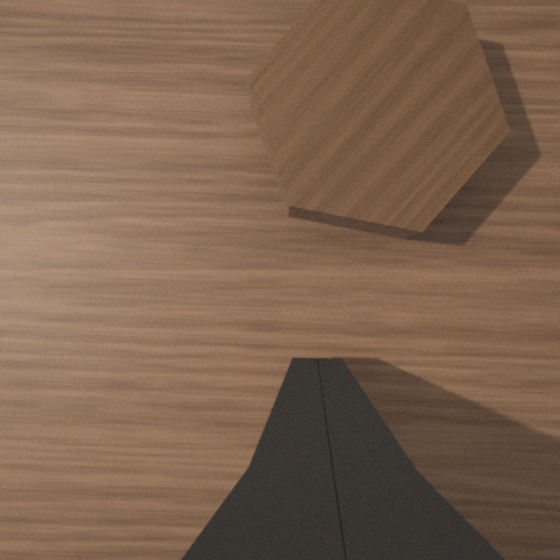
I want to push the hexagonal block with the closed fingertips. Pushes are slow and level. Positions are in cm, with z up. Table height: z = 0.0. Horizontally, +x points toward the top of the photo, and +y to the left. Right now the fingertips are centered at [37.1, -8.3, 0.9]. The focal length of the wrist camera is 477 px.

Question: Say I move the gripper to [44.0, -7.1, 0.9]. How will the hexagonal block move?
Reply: It slides, and turns clockwise by about 40° (seen from above).
